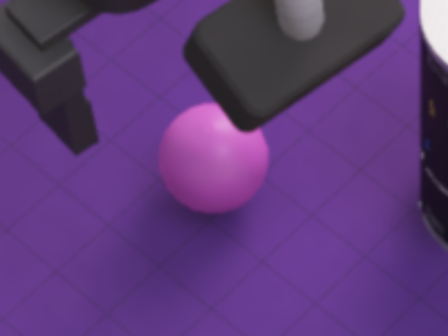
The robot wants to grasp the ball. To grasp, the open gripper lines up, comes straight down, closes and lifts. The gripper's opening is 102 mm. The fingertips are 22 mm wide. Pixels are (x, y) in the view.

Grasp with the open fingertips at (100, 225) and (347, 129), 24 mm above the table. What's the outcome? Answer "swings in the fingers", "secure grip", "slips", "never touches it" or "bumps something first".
secure grip
